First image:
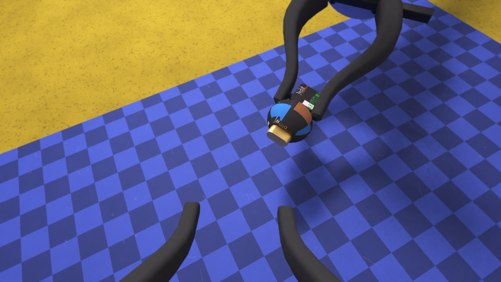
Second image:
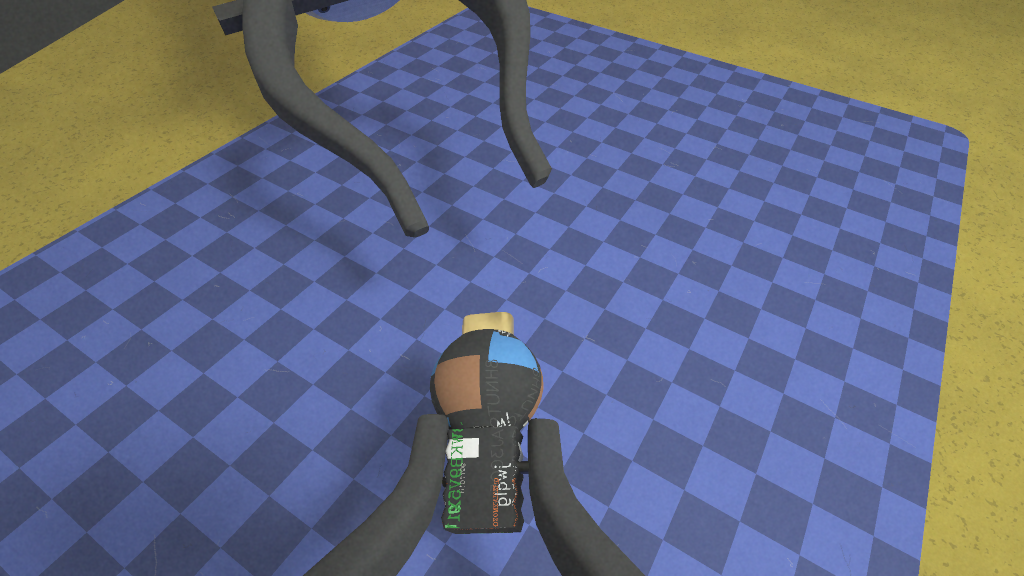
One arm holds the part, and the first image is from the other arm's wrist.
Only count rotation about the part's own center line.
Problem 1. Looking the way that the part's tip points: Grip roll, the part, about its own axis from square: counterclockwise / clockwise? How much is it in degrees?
counterclockwise, 14°
